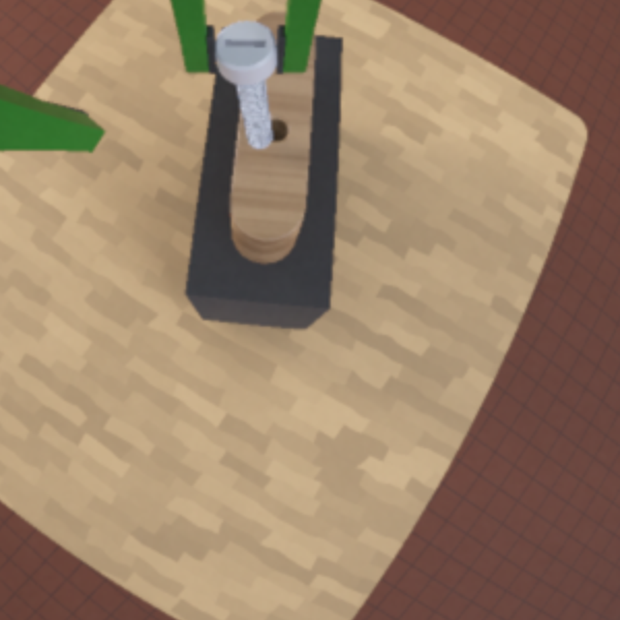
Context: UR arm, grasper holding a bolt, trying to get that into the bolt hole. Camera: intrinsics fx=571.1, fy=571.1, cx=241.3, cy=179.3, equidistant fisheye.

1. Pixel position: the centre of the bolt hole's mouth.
[275, 129]
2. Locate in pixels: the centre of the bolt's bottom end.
[259, 138]
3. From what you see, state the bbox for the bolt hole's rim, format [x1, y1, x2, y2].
[263, 117, 288, 140]
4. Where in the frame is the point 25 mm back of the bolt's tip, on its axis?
[253, 98]
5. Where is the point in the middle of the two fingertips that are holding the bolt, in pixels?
[245, 67]
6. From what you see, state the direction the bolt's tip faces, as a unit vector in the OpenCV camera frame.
[0.10, 0.38, 0.92]
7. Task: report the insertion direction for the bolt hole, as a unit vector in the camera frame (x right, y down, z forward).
[0.01, 0.34, 0.94]
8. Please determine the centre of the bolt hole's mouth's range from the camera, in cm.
19.0 cm
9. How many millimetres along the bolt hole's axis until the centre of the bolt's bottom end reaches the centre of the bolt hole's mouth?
4.0 mm
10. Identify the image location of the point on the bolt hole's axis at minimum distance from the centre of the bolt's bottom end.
[276, 123]
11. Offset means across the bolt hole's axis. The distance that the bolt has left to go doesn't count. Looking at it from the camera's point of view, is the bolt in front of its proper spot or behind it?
front
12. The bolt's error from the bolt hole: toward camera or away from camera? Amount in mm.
Toward camera, 5.7 mm.
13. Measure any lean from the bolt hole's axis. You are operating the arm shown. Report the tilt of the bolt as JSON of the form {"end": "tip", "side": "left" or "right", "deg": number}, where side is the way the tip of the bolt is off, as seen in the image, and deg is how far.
{"end": "tip", "side": "right", "deg": 6}
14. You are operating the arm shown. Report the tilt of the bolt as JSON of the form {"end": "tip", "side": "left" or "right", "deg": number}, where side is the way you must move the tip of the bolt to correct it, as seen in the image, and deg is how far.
{"end": "tip", "side": "left", "deg": 6}
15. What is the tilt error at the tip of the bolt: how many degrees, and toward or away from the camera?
2° toward the camera
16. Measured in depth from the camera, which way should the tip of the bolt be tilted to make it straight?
Away from the camera
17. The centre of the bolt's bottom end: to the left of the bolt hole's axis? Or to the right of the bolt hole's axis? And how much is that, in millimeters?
left, 5.0 mm
